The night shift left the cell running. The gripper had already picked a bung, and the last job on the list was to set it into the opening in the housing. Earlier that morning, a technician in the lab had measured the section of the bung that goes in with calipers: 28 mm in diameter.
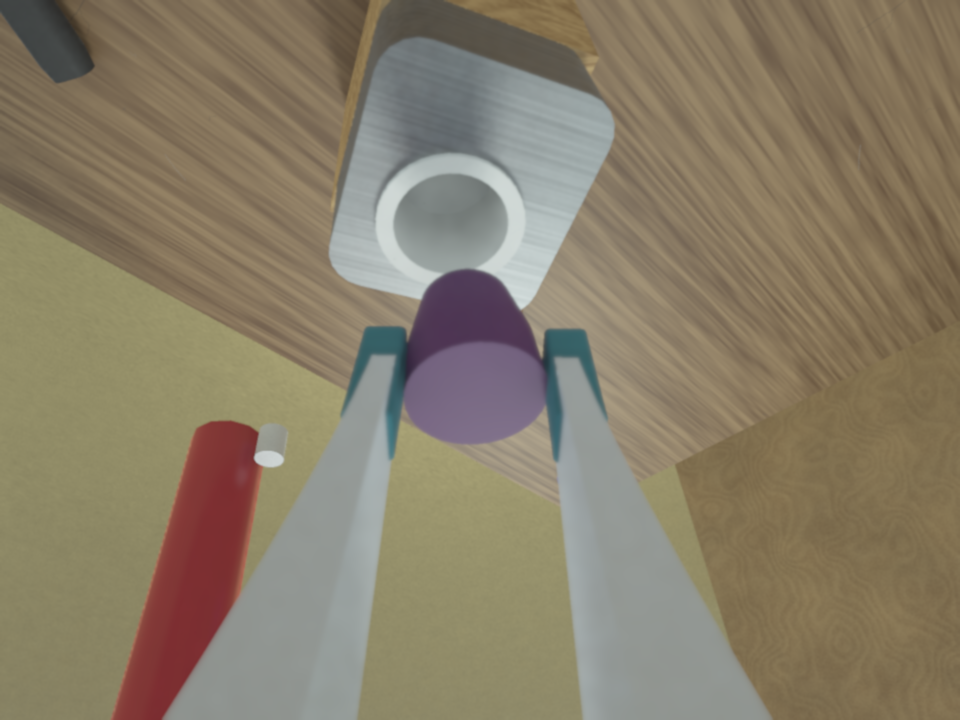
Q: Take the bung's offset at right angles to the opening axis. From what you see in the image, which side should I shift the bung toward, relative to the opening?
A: The left
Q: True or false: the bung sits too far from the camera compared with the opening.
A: True
